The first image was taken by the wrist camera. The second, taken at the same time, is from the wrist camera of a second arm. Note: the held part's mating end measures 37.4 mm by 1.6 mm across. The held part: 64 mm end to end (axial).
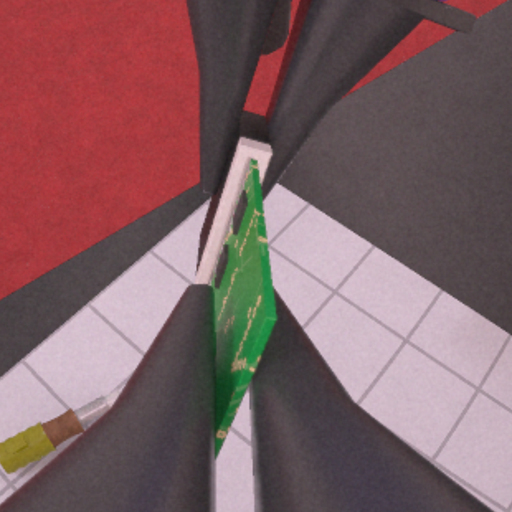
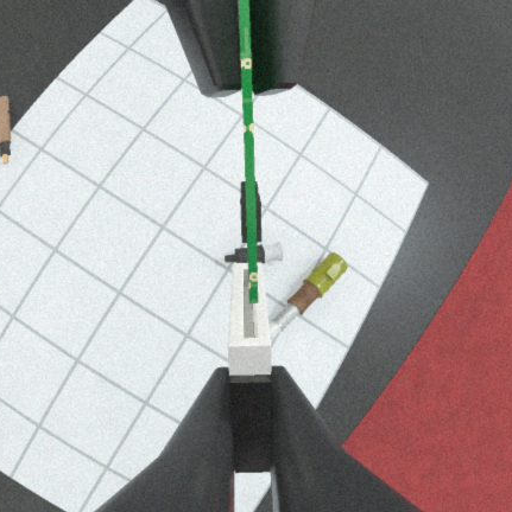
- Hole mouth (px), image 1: (231, 226)
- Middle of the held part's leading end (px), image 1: (231, 228)
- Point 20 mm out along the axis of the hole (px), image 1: (231, 264)
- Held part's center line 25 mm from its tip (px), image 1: (231, 281)
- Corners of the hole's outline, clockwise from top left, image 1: (249, 159), (257, 161), (214, 287), (207, 285)
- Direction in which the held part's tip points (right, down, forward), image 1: [0.01, -0.35, 0.94]
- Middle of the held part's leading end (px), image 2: (251, 266)
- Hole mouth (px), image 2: (248, 295)
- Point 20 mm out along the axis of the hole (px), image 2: (245, 210)
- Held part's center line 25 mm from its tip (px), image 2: (248, 150)
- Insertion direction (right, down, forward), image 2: [0.03, 0.92, 0.39]
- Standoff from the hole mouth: 8 mm
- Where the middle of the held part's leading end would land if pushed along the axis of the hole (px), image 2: (252, 301)
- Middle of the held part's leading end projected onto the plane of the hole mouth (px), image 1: (231, 214)

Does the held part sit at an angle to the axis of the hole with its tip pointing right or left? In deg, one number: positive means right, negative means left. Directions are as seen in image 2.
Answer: 0.2

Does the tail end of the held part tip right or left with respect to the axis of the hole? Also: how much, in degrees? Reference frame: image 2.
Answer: Left, 0.2°

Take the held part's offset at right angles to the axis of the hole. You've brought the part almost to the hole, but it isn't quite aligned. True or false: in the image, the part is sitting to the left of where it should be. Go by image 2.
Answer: False

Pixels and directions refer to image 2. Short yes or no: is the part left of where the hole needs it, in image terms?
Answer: No

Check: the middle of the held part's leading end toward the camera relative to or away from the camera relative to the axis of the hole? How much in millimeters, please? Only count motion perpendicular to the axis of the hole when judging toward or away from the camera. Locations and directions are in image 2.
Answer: Toward, 3 mm

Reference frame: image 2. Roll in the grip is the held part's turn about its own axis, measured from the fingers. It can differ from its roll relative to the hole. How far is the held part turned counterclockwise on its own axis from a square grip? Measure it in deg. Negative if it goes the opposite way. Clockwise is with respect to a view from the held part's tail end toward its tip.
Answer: -17.9
